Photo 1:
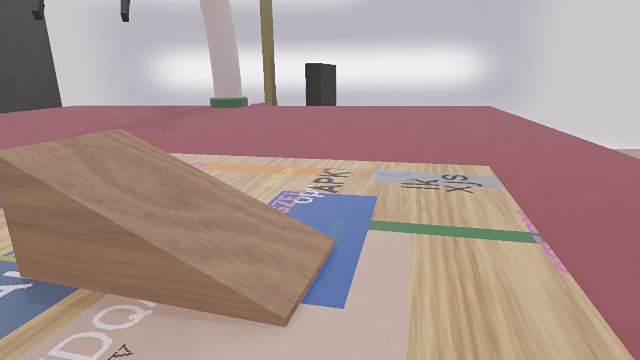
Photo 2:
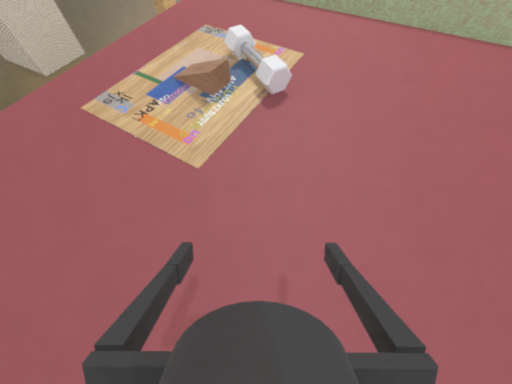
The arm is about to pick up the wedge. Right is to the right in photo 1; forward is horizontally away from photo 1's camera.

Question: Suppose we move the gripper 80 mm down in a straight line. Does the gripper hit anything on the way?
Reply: No
